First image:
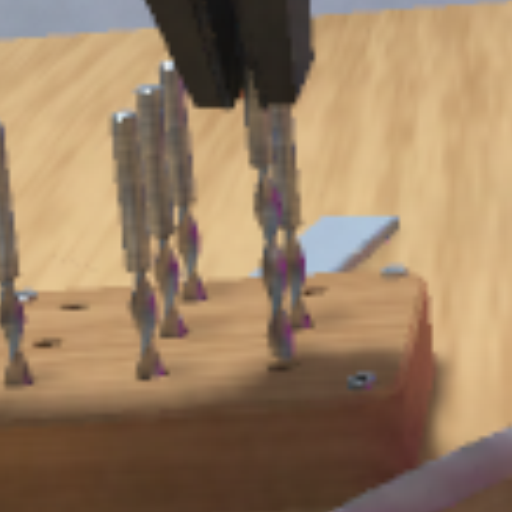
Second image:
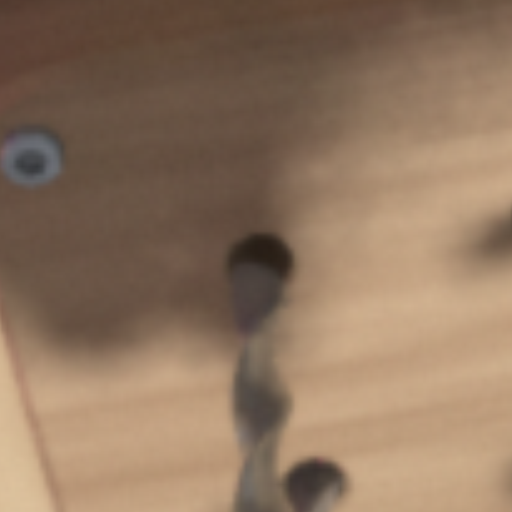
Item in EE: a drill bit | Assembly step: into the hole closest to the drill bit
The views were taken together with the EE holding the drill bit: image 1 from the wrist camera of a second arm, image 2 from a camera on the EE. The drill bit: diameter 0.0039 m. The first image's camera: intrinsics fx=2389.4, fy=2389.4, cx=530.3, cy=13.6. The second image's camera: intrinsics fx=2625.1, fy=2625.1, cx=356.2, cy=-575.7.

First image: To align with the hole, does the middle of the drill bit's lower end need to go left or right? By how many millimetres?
0 mm
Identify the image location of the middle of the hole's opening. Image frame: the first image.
(282, 365)
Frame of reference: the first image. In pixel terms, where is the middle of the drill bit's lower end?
(282, 356)
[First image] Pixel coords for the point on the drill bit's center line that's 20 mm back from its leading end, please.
(268, 220)
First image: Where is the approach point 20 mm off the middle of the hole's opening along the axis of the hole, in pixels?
(269, 229)
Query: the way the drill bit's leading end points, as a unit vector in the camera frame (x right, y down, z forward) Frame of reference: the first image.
[0.08, 0.98, 0.16]
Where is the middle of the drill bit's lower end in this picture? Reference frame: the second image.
(261, 277)
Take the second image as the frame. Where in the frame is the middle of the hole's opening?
(261, 264)
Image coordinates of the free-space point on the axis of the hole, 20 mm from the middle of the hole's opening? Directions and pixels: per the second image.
(262, 495)
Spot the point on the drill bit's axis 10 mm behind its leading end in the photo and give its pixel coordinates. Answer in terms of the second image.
(262, 388)
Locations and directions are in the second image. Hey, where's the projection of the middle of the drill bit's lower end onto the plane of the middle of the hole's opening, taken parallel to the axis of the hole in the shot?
(261, 264)
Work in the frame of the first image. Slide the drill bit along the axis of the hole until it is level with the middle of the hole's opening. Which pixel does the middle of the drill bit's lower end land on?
(282, 365)
